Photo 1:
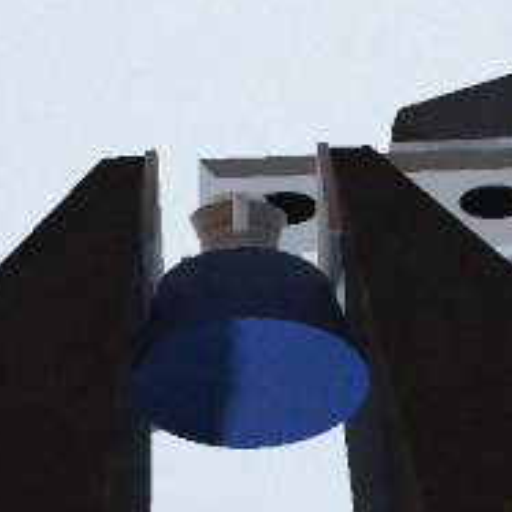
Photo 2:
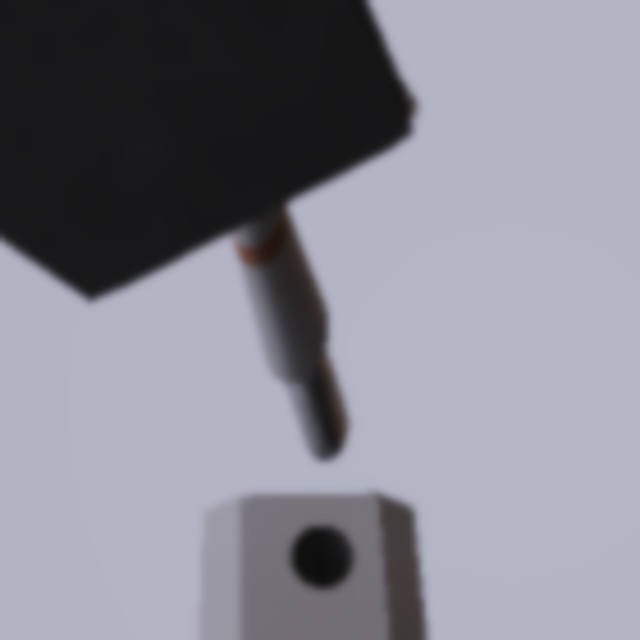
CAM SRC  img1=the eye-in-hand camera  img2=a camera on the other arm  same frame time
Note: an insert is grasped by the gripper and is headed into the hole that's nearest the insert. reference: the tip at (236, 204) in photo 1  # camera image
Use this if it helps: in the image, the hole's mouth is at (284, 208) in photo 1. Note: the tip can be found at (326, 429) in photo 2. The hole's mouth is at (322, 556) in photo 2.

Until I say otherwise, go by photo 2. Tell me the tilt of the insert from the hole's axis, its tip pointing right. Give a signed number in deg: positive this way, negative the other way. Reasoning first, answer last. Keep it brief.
Tip at (326, 429)
10 mm back along its center line: (279, 283)
If it were straight, that would be at (325, 261)
The difference has a component of 45.9 px left
At about 19.02 px/mm, that's 45.9 / 19.02 = 2.4 mm
Its back end leans asin(2.4 / 10) = 14° that way, so its tip points right
So: +14
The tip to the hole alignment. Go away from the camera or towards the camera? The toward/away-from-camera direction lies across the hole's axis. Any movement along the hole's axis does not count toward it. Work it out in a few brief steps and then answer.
Tip at (326, 429), hole at (322, 556)
Gap along the axis ≈ 5.7 mm
Pushed straight in, it lands at (327, 520)
Its miss has a component of 35.7 px away from the camera
Scale that way ≈ 8.94 px/mm
Offset = 35.7 / 8.94 = 4.0 mm
So: towards
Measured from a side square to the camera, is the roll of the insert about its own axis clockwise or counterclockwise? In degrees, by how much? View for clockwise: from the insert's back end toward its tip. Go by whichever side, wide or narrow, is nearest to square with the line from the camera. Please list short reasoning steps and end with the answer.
Across its tip, its midline runs from (303, 433) to (350, 424)
Square to the camera, that would run from (304, 436) to (349, 421)
So it's rolled about 10° clockwise
So: clockwise, 10°
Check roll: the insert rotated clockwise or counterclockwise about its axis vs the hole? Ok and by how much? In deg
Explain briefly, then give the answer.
Across its tip, its midline runs from (303, 433) to (350, 424)
Matched to the hole, that would run from (303, 434) to (349, 423)
So it's rolled about 2° clockwise
So: clockwise, 2°
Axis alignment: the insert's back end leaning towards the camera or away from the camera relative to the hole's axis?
towards
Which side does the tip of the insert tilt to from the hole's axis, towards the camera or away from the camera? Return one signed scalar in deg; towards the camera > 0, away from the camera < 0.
-11
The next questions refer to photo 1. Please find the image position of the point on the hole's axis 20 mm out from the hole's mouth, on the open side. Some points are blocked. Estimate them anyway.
(253, 202)
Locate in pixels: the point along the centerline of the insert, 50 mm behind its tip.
(248, 358)
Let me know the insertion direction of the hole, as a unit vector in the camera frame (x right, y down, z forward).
[0.11, 0.17, 0.98]
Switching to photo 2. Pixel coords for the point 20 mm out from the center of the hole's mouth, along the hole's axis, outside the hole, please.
(318, 215)
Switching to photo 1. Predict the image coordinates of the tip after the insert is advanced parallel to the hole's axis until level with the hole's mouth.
(246, 205)
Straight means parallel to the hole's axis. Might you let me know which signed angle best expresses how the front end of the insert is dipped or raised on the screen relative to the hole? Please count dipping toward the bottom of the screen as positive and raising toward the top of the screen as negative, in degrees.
-14°
